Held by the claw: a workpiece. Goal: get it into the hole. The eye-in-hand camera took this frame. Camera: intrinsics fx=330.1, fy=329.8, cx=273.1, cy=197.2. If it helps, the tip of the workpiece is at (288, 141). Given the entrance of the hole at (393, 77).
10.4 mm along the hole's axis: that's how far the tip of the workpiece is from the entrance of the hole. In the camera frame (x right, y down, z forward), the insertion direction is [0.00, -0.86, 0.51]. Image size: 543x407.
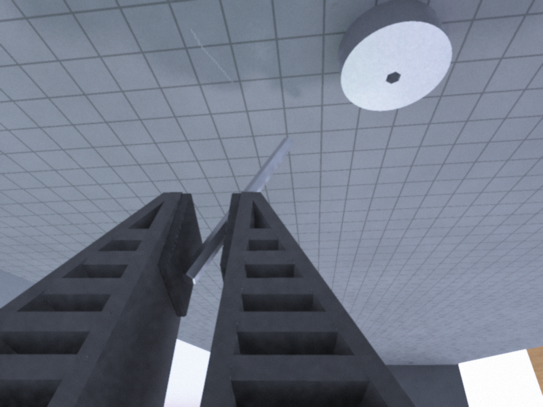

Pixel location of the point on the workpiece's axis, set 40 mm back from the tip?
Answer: (212, 244)

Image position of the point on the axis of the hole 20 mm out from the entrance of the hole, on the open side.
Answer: (409, 138)

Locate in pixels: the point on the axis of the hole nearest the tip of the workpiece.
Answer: (401, 107)

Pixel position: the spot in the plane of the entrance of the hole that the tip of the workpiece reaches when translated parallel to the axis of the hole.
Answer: (288, 113)

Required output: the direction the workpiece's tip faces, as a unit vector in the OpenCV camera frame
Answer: [0.39, -0.60, 0.70]

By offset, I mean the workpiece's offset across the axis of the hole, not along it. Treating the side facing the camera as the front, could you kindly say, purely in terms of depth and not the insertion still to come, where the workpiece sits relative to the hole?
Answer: Behind it

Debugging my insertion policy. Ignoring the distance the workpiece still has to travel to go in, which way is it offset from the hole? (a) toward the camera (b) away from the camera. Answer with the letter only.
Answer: b

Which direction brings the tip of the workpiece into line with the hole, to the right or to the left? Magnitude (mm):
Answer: Right, 28.7 mm

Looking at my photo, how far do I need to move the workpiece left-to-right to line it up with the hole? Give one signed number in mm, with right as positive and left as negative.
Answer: +28.7 mm

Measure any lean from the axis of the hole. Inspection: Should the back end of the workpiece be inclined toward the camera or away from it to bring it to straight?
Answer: The back end should be inclined 24° away from the camera.

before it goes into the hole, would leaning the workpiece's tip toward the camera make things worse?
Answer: no

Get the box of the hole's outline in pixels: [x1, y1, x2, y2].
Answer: [385, 71, 400, 83]

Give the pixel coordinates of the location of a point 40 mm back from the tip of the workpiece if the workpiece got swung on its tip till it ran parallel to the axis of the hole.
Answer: (292, 289)

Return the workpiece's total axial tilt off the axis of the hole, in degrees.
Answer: 29 degrees
